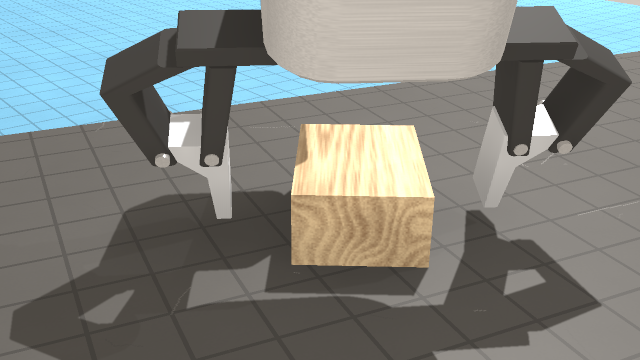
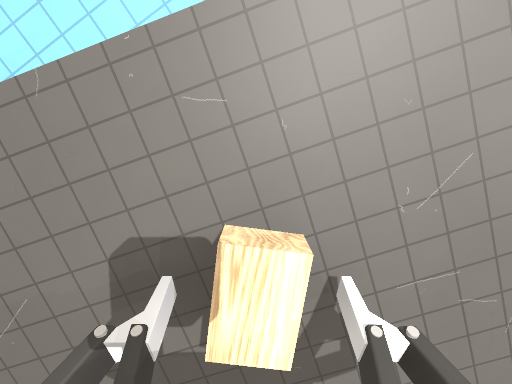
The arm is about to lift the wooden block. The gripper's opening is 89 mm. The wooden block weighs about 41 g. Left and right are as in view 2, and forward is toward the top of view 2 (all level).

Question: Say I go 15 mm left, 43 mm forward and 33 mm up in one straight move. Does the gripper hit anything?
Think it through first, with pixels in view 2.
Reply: Path of the gripper's tip: (256, 286) to (216, 232)
Height above the table: 8 mm to 41 mm
Nothing is in the way.
Answer: No
